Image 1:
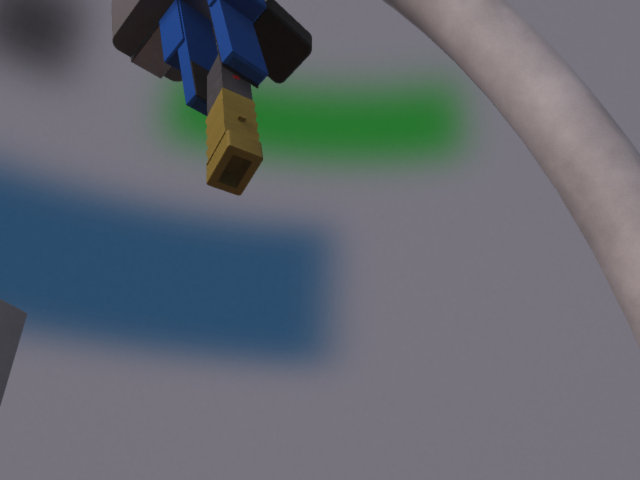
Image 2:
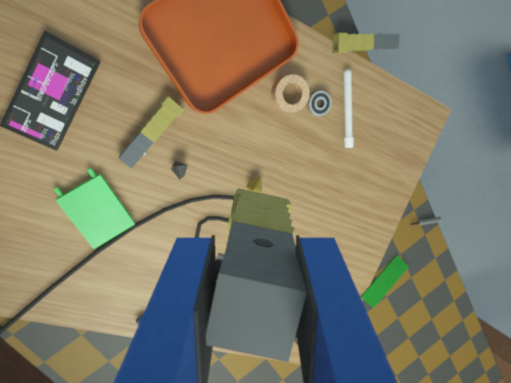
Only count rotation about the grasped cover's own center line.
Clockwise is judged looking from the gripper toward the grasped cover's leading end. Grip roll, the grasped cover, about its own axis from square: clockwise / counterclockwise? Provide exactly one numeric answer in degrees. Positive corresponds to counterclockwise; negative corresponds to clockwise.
-12
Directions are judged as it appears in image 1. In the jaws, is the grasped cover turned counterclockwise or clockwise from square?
counterclockwise
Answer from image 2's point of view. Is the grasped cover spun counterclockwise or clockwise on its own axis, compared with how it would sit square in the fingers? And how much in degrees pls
clockwise, 12°
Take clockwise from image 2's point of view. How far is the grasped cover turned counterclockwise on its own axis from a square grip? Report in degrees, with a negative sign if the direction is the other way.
-12
